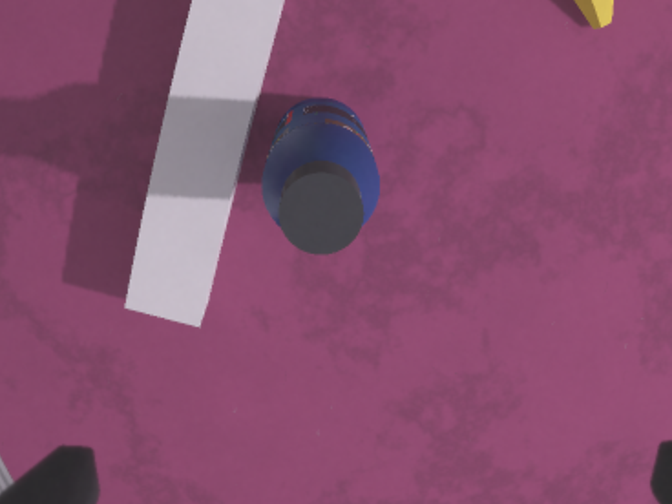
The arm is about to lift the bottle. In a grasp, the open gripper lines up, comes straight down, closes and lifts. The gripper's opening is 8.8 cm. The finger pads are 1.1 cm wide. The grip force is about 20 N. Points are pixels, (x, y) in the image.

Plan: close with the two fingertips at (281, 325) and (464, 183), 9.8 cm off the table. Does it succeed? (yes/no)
no
